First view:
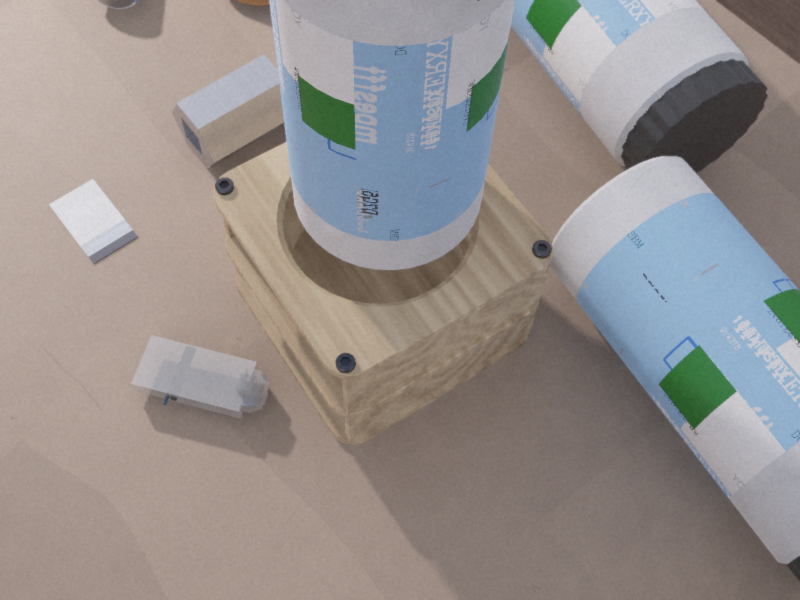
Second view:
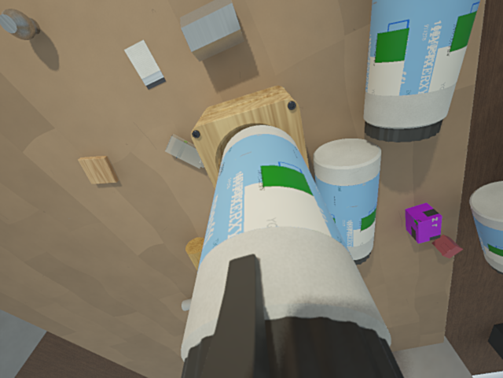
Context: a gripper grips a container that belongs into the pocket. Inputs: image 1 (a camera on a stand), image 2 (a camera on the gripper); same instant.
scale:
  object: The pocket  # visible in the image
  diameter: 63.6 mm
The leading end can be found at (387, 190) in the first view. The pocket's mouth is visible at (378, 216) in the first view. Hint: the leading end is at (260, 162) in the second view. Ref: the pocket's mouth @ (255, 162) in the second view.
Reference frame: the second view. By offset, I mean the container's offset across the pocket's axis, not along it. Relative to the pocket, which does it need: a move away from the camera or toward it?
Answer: away
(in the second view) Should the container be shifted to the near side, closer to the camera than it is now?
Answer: No
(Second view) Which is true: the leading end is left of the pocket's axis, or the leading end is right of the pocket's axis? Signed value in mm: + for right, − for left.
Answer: +4.9
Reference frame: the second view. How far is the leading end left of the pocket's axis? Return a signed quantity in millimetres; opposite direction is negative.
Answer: -4.9
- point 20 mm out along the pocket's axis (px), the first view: (378, 183)
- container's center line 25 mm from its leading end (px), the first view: (388, 146)
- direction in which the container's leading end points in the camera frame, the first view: [-0.02, 0.46, 0.89]
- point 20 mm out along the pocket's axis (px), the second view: (255, 174)
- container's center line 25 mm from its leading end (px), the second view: (262, 178)
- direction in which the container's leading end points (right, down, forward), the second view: [-0.02, -0.56, 0.83]
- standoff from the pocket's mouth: 7.7 mm
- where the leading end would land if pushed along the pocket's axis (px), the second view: (260, 158)
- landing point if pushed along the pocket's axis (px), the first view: (387, 203)
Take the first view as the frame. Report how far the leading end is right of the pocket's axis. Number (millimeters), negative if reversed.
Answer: +3.1
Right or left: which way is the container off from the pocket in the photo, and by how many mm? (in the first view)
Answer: Right, 3.1 mm
